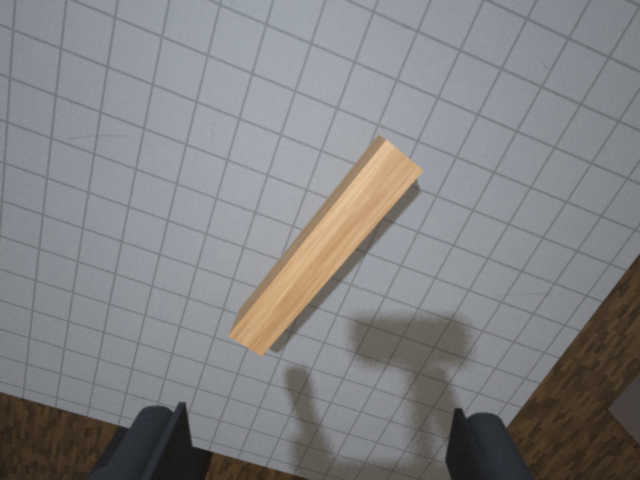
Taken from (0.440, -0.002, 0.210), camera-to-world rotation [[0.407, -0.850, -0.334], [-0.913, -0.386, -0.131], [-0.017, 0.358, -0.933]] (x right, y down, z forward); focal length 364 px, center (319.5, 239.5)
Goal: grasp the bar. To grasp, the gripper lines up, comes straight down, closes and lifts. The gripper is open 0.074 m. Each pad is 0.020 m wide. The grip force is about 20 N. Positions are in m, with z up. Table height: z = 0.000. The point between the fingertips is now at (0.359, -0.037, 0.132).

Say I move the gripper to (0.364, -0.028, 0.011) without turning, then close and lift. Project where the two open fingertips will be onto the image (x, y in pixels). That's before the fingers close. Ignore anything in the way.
(250, 244) and (376, 246)

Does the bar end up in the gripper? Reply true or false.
true

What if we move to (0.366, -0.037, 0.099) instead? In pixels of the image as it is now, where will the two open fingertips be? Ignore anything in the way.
(227, 339) and (430, 343)

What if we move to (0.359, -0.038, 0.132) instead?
(194, 429) and (452, 435)

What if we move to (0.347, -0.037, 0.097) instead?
(212, 375) and (403, 378)

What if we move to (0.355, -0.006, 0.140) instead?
(61, 428) and (348, 434)

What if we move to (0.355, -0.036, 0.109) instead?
(209, 379) and (420, 383)
